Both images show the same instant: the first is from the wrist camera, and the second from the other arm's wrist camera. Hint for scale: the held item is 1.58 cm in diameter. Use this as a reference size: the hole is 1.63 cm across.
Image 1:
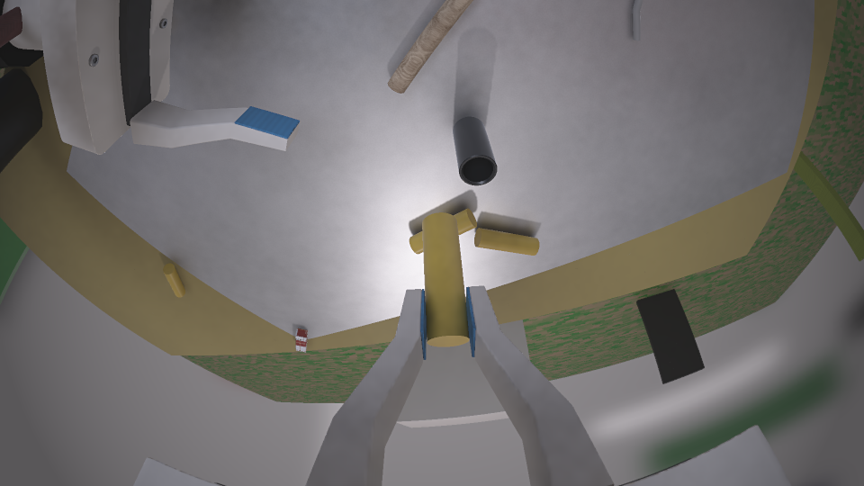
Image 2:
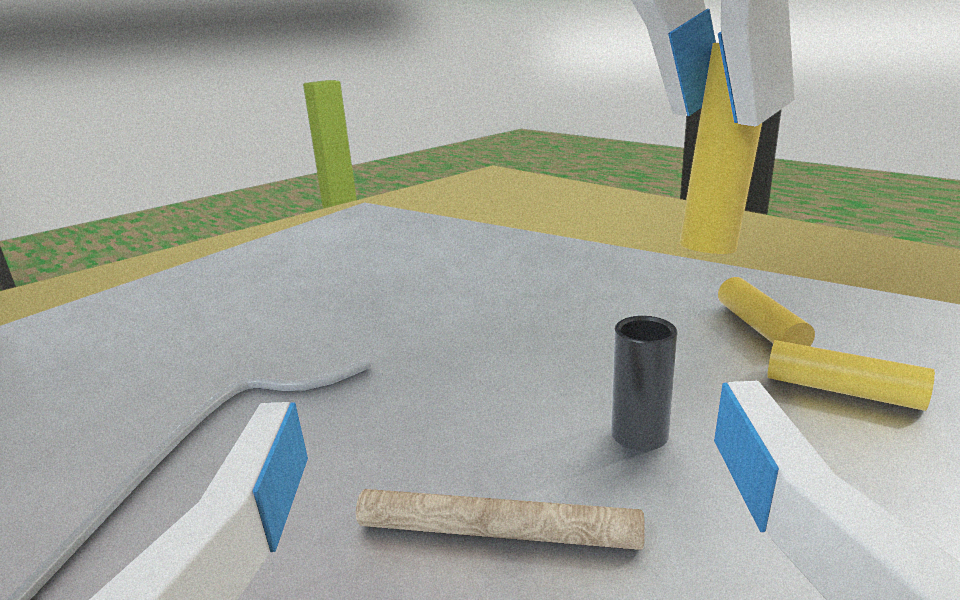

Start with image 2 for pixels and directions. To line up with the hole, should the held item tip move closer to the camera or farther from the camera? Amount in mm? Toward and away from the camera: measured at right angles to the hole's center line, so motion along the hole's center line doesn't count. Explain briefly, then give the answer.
Image 2: tip at [707, 246], hole at [645, 328]
Image 1: tip at [439, 223], hole at [478, 171]
Let g be the gap along the axis, d the offset away from image 2's camera, and s the offset to the right in image 2
s ≈ 16.5 mm
In image 2 it looks 24.8 mm out along the axis: 0.89 g + 0.45 d - 0.02 s = 24.8
In image 1 it looks -22.0 mm across the axis (right is positive): 0.55 d - 0.84 s = -22.0
Solving: g = 35.7 mm, d = -14.8 mm
So: farther, 14.8 mm
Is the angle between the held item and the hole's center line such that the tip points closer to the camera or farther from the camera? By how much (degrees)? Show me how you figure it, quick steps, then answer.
If it were straight, the held item would be seen about 71° from end-on
It's seen about 77° from end-on
Its tail end leans 77 - 71 = 6° farther from the camera, so its tip points closer to the camera
So: closer, 6°
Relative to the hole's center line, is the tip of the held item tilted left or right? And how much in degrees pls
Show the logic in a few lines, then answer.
Tip at [707, 246]
30 mm back along its center line: [727, 140]
If it were straight, that would be at [717, 141]
The difference has a component of 9.8 px right
At about 3.92 px/mm, that's 9.8 / 3.92 = 2.5 mm
Its tail end leans asin(2.5 / 30) = 5° that way, so its tip points left
So: left, 5°
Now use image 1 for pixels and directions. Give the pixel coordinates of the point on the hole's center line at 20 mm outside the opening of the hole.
[483, 196]
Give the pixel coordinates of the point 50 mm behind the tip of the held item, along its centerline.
[447, 330]
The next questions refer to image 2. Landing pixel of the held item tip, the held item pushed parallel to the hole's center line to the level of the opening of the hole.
[697, 353]
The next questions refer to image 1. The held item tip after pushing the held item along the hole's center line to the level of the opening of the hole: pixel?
[436, 175]
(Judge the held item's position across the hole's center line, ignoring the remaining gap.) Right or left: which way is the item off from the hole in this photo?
It's off to the left.
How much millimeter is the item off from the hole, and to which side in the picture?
22.2 mm to the left
